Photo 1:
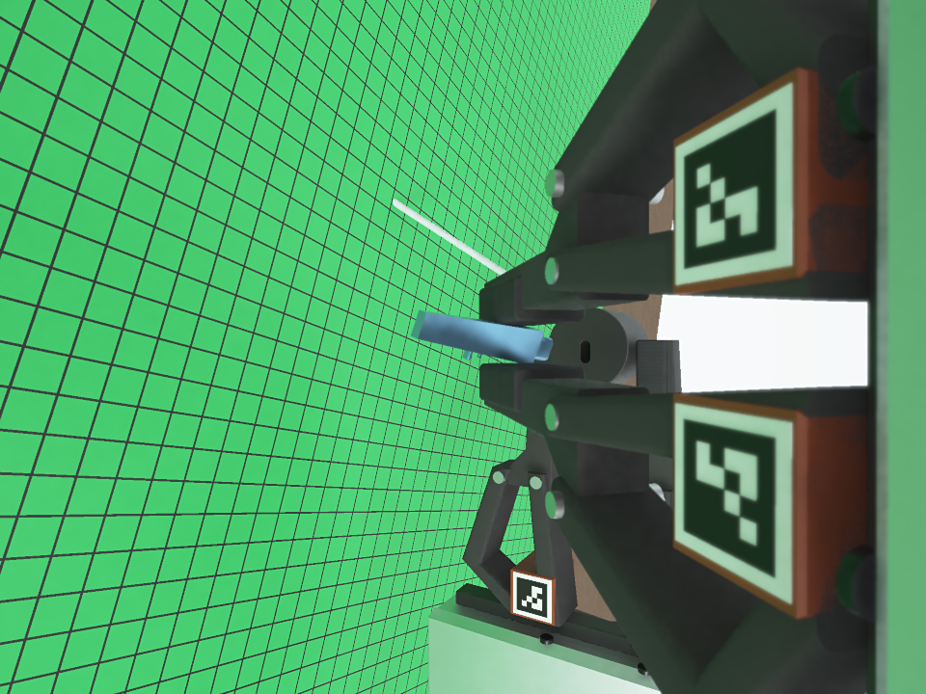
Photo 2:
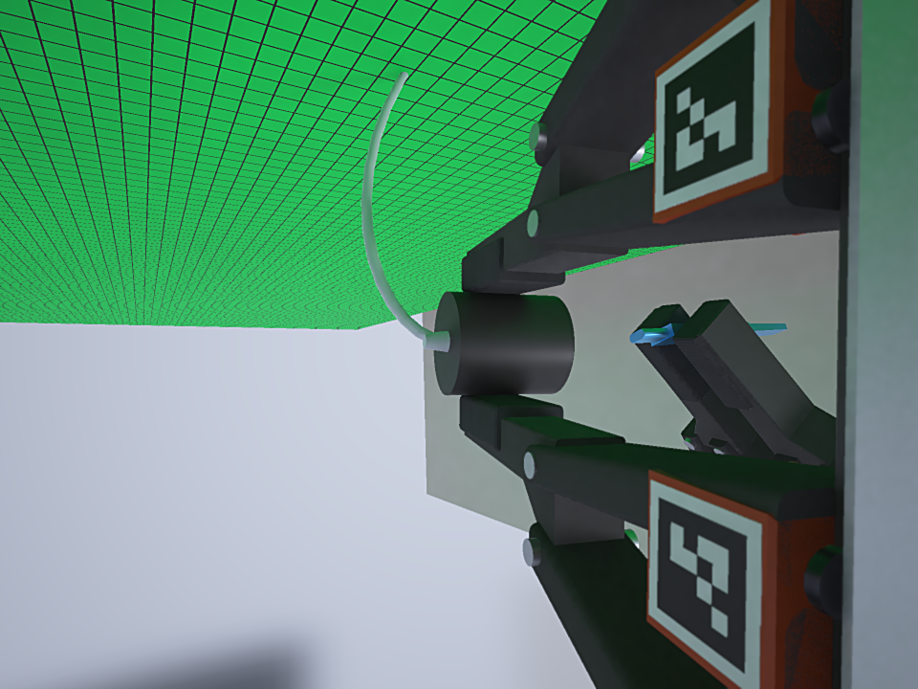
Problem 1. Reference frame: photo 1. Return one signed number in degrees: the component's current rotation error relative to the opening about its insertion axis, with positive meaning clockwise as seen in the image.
19

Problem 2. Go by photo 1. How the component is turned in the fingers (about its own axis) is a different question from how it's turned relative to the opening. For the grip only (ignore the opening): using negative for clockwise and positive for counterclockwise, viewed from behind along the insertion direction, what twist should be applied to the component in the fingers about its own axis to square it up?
19°

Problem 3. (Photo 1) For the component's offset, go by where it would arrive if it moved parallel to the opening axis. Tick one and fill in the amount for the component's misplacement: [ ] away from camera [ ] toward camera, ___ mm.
Away from camera, 2.3 mm

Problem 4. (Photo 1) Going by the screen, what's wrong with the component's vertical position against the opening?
It's high

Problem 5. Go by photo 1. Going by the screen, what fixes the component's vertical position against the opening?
Bring it lower

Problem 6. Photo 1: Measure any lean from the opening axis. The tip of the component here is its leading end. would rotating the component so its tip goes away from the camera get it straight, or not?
yes

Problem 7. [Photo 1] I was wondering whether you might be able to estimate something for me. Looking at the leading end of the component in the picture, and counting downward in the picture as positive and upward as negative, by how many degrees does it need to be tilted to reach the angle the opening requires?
-5°
